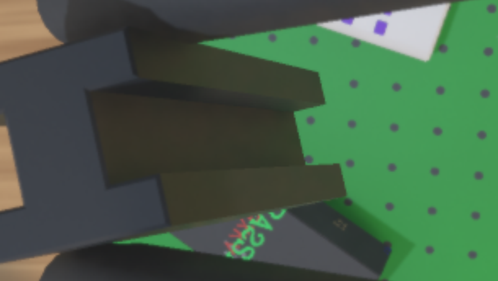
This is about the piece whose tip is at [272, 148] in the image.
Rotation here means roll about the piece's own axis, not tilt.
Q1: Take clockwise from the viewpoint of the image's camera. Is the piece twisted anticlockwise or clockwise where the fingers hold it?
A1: anticlockwise
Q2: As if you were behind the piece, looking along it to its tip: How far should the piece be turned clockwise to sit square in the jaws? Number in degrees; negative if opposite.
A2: +13
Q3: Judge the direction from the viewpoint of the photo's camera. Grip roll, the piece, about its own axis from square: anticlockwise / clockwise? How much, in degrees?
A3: anticlockwise, 13 deg
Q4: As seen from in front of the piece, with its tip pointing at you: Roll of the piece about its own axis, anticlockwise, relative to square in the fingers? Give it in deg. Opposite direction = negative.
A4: -13
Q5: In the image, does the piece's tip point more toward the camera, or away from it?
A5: away
